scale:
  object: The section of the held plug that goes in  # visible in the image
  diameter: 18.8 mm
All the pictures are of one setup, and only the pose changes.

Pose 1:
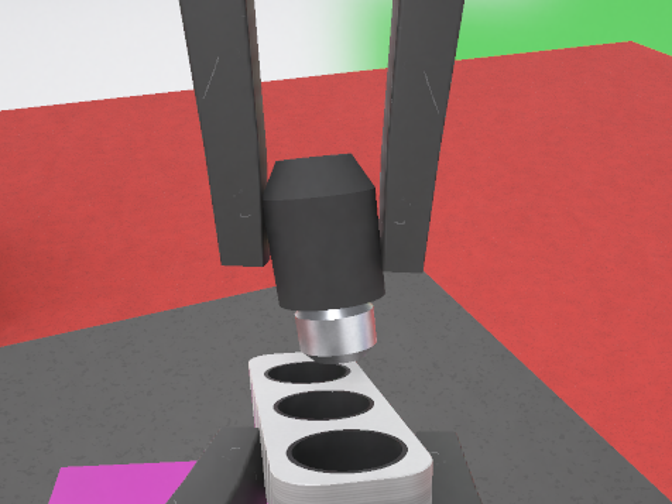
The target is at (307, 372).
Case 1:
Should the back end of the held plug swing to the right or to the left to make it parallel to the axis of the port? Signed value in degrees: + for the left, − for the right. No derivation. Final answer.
-5
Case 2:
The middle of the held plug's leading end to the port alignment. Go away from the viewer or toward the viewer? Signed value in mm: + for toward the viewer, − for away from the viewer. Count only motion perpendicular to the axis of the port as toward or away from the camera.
+0.7
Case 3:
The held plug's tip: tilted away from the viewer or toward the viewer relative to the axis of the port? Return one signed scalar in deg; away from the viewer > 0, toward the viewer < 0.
+3
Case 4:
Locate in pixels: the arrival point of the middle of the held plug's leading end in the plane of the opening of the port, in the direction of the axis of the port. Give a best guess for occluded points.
(340, 370)

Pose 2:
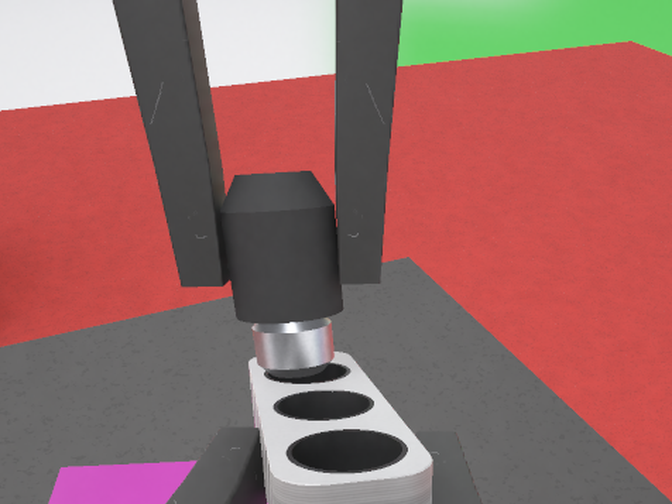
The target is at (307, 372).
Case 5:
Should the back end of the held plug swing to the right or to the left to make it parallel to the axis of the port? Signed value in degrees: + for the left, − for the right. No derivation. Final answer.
-3
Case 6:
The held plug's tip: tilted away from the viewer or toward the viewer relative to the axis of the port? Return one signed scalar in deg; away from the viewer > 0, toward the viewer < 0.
+1
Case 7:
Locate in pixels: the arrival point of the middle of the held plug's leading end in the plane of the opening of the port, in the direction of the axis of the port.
(297, 372)

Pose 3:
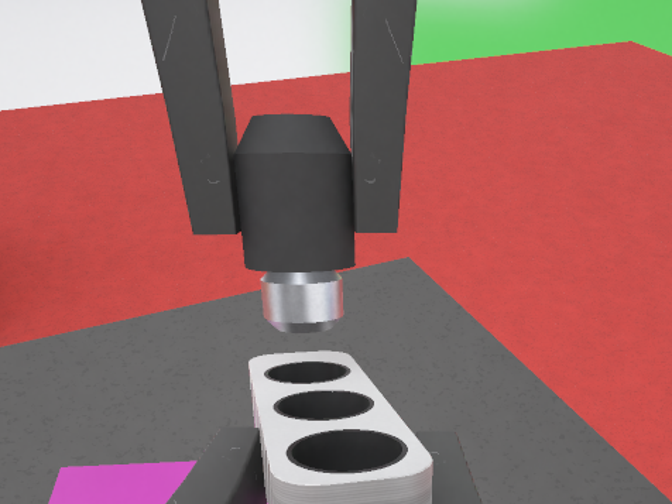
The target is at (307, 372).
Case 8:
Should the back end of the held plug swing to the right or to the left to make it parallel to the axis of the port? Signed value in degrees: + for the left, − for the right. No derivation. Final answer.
0
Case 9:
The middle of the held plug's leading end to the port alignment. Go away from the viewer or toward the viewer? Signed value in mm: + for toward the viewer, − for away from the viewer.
0.0
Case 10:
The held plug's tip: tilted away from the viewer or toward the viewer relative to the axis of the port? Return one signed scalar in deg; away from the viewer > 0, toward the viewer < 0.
0
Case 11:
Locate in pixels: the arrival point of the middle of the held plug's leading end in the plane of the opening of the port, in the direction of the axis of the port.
(307, 372)

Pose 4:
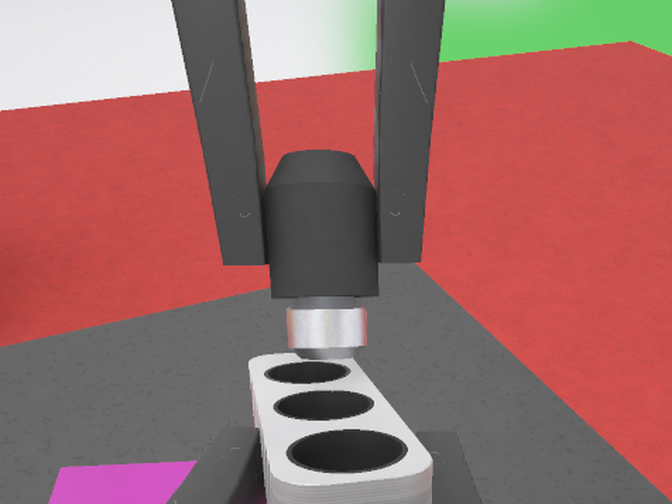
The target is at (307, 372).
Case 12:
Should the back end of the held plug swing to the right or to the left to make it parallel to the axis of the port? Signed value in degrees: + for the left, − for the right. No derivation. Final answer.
0
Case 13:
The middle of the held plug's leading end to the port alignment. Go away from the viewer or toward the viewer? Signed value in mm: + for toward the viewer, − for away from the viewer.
-2.8
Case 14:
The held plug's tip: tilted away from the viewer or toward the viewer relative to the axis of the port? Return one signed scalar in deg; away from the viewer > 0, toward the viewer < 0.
-10
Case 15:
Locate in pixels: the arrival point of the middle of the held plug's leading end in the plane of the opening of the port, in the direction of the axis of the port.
(329, 374)

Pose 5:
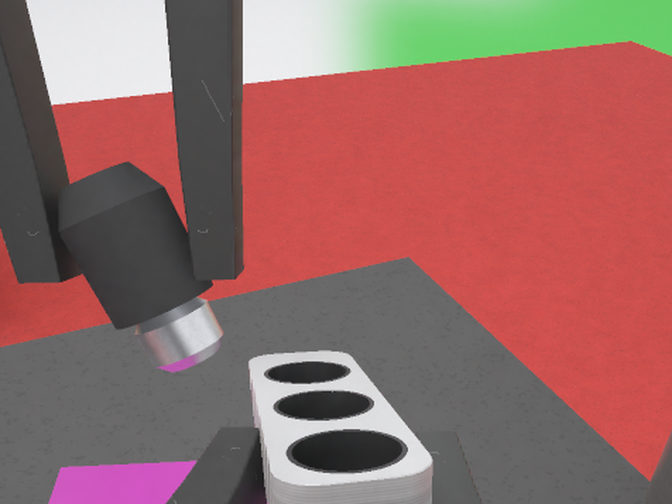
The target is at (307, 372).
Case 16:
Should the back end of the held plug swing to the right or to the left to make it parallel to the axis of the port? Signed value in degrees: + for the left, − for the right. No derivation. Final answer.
-21
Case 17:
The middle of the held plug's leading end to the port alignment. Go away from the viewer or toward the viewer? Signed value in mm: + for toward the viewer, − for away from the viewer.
+8.5
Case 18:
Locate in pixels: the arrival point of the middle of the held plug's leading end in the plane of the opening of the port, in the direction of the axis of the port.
(195, 370)

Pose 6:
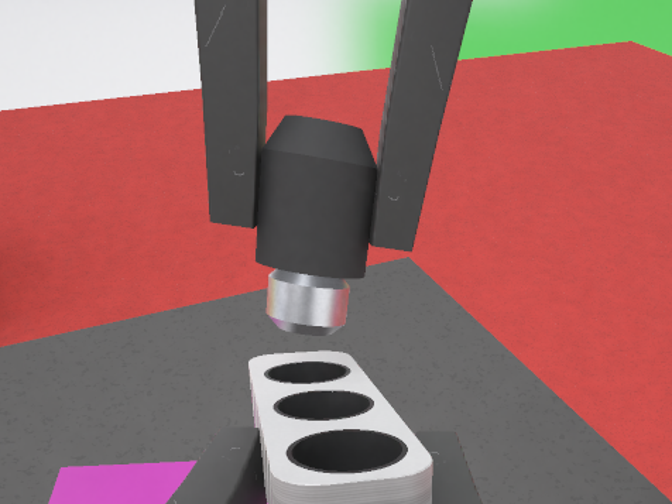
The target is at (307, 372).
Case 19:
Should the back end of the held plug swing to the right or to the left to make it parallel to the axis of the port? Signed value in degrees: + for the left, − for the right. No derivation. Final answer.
+9
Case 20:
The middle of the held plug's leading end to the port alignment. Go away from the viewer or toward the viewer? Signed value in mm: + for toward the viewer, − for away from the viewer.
0.0
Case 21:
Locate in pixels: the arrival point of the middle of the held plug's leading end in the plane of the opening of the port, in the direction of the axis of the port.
(307, 372)

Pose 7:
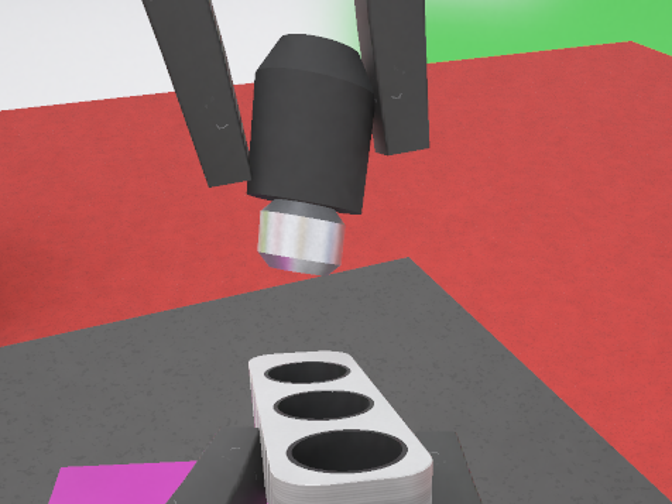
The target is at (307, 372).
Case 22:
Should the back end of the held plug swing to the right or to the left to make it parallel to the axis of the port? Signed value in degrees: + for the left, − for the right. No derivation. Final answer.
+10
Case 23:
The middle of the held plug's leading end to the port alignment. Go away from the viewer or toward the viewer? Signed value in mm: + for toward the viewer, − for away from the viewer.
-2.8
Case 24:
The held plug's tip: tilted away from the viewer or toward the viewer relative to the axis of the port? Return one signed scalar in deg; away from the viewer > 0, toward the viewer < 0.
-5
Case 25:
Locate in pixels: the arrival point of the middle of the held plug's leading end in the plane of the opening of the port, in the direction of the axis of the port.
(305, 375)

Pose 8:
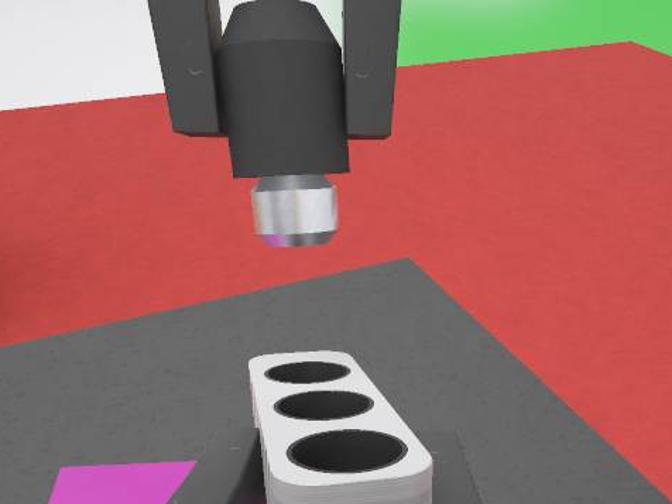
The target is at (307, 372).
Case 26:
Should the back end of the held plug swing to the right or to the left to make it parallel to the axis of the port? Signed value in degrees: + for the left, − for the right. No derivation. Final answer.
-2
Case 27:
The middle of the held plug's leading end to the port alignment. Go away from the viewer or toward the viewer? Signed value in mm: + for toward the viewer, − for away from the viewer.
-0.1
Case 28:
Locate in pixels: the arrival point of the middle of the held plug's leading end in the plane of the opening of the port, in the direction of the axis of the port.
(307, 372)
